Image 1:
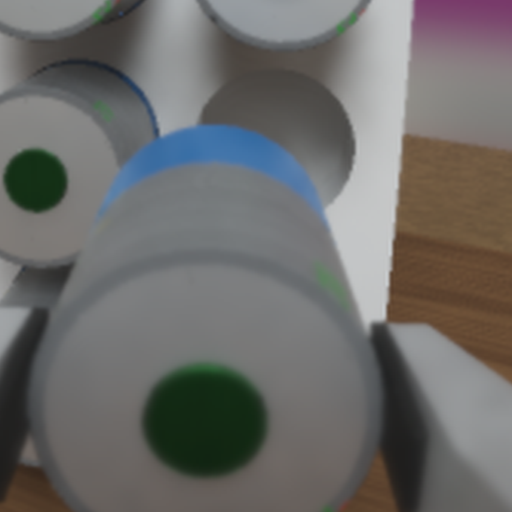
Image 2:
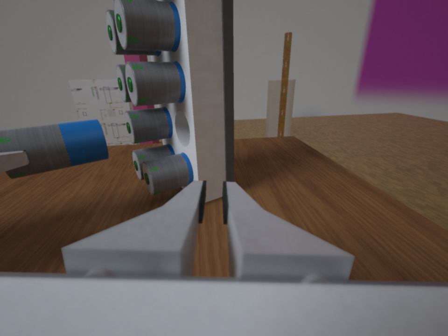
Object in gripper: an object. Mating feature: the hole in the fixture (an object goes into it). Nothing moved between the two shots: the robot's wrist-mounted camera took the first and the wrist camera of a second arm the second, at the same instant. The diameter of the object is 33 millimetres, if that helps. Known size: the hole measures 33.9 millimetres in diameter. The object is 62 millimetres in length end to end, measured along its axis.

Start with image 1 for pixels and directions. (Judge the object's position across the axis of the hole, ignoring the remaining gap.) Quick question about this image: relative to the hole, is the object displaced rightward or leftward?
It's displaced leftward.
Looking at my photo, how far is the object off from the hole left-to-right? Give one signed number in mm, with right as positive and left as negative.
-8 mm
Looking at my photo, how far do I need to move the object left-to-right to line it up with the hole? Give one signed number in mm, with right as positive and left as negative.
+8 mm
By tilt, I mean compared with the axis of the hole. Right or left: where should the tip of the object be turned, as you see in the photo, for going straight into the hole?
right
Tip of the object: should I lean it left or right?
Right.
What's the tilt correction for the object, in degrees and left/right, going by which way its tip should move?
3° right
